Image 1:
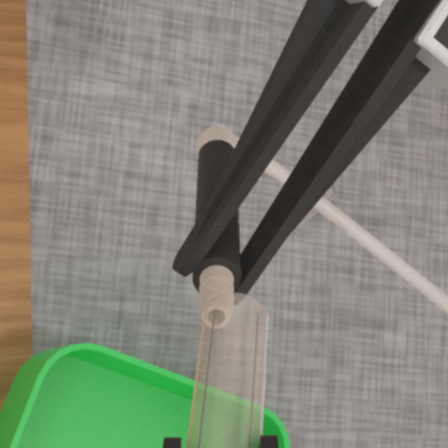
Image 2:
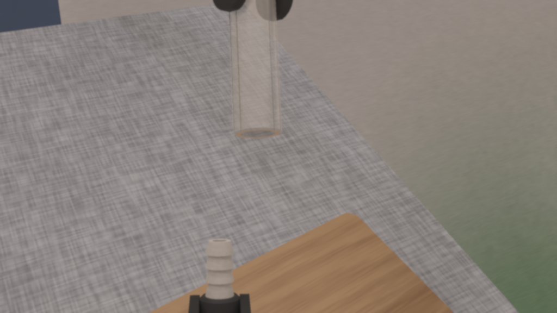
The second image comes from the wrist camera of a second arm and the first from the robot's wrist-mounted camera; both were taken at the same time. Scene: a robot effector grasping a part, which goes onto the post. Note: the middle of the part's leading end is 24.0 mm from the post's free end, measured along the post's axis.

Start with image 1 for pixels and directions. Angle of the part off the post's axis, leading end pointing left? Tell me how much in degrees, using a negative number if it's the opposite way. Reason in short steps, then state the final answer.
Leading end at (236, 315)
20 mm back along its center line: (226, 417)
If it were straight, that would be at (238, 400)
The difference has a component of 11.4 px left
At about 7.44 px/mm, that's 11.4 / 7.44 = 1.5 mm
Its back end leans asin(1.5 / 20) = 4° that way, so its leading end points right
Answer: -4
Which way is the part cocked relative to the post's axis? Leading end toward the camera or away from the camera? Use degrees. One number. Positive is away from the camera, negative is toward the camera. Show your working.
Leading end at (236, 315)
20 mm back along its center line: (226, 417)
If it were straight, that would be at (238, 400)
The difference has a component of 17.9 px away from the camera
At about 5.9 px/mm, that's 17.9 / 5.9 = 3.0 mm
Its back end leans asin(3.0 / 20) = 9° that way, so its leading end points toward the camera
Answer: -9
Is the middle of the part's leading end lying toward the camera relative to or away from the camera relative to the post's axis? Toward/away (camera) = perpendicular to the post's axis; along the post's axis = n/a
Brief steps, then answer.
Image 1: leading end at (236, 315), post at (216, 317)
Image 2: leading end at (257, 133), post at (219, 240)
Let g be the gap along the axis, d the offset away from image 1's camera, and s the offset to the right in image 1
s ≈ 3.3 mm
In image 1 it looks -0.2 mm out along the axis: 0.56 g + 0.83 d - 0.01 s = -0.2
In image 2 it looks 21.3 mm out along the axis: 0.99 g + 0.13 d - 0.1 s = 21.3
Solving: g = 24.0 mm, d = -16.4 mm
Answer: toward
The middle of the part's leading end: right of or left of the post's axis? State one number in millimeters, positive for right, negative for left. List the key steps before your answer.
Leading end at (236, 315), post at (216, 317)
Gap along the axis ≈ 24.0 mm
Pushed straight on, it lands at (234, 237)
Its miss has a component of 18.6 px right
Scale that way ≈ 5.7 px/mm
Offset = 18.6 / 5.7 = 3.3 mm
Answer: 3.3
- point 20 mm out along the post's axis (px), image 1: (215, 387)
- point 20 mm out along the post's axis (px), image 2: (219, 152)
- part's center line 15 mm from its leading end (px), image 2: (254, 62)
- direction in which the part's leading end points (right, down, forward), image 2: [0.05, 0.99, -0.15]
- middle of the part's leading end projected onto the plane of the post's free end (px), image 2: (257, 252)
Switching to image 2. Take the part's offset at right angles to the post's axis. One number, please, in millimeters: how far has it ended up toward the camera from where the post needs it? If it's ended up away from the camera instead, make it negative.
+14.7 mm
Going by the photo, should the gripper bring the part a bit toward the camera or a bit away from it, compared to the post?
A bit away from the camera, 14.7 mm.
